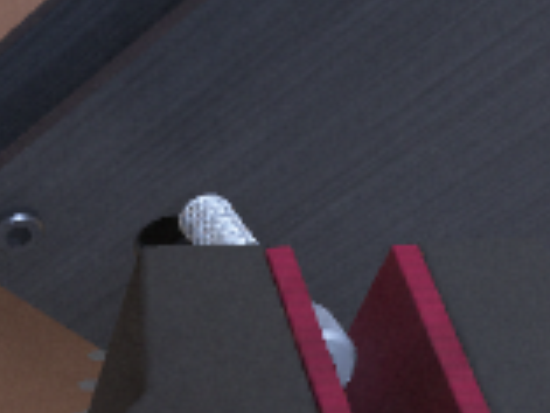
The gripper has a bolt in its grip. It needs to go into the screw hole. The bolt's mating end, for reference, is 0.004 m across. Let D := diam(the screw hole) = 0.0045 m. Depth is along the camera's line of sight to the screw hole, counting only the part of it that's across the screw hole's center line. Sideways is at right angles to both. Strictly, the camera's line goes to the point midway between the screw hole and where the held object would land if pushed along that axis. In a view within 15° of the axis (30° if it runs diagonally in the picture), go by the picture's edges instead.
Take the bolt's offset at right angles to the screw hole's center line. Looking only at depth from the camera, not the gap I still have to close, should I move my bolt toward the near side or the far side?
Toward the far side.

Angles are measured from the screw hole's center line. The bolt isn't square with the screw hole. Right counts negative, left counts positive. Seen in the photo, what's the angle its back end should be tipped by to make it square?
8°

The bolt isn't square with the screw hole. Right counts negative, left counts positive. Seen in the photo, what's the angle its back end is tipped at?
-8°

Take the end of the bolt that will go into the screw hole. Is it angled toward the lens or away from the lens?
Away from the lens

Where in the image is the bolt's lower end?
(204, 215)

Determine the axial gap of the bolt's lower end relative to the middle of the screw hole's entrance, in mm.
4 mm

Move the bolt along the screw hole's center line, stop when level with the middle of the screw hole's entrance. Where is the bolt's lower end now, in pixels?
(191, 177)
